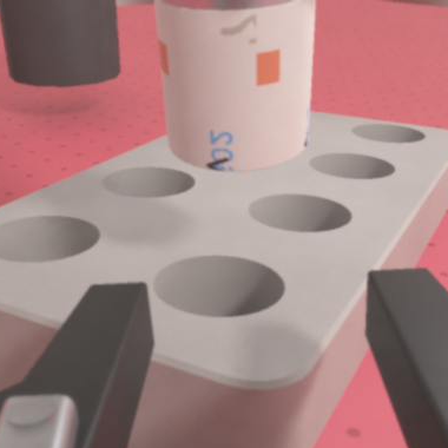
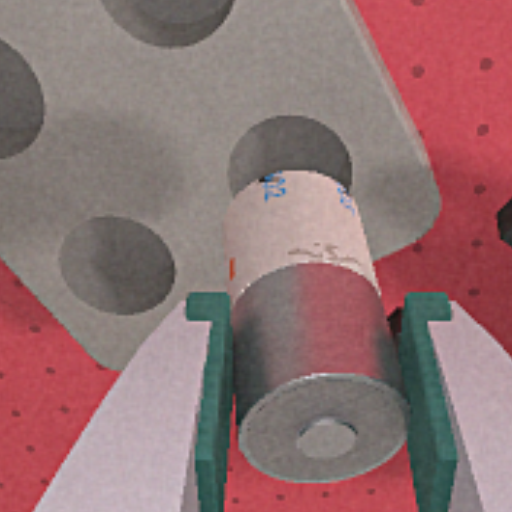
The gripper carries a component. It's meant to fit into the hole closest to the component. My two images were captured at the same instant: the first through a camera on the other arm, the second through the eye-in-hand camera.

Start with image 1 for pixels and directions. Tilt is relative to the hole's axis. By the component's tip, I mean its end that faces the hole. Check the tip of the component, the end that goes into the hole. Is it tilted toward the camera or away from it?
Away from it
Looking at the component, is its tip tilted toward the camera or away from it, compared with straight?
away
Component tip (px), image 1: [237, 140]
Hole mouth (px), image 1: [219, 283]
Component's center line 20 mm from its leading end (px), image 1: [235, 27]
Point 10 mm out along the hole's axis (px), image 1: [220, 239]
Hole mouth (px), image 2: [289, 176]
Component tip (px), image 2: [291, 228]
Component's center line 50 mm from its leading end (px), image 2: [325, 434]
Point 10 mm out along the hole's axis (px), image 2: [290, 196]
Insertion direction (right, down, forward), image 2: [0.00, -0.63, 0.78]
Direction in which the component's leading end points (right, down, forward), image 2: [-0.10, -0.73, 0.67]
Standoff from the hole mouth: 29.4 mm
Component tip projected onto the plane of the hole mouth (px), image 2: [290, 162]
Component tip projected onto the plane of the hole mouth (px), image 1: [231, 280]
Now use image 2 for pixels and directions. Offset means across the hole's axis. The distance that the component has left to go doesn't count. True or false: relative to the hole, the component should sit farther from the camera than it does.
True
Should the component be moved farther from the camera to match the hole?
Yes
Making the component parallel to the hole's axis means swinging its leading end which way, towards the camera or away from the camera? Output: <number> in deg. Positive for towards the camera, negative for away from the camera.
-9
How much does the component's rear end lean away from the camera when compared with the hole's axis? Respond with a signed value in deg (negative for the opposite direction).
+9
